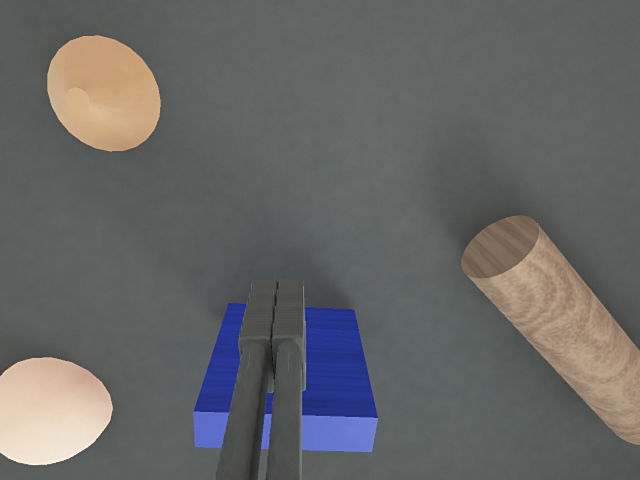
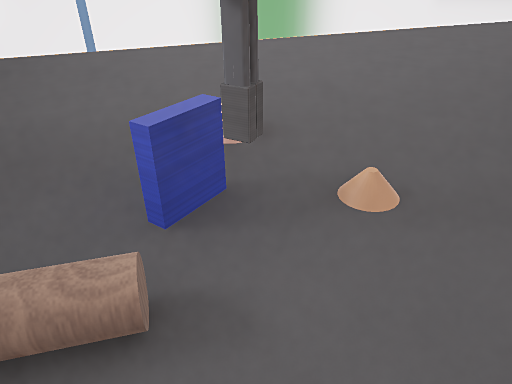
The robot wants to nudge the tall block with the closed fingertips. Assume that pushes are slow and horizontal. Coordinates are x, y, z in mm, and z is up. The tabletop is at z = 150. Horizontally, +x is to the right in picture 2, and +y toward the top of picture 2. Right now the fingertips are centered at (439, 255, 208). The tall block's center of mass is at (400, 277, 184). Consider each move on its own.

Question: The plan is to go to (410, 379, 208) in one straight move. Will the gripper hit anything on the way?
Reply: Yes.

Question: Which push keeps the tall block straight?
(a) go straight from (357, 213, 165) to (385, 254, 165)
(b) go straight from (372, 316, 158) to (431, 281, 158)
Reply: (a)

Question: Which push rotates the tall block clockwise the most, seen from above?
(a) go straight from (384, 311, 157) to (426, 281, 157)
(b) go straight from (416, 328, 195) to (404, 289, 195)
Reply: (a)

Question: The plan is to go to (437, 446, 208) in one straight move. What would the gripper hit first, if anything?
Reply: Nothing

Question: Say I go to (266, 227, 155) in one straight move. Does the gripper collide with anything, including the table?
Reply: Yes.
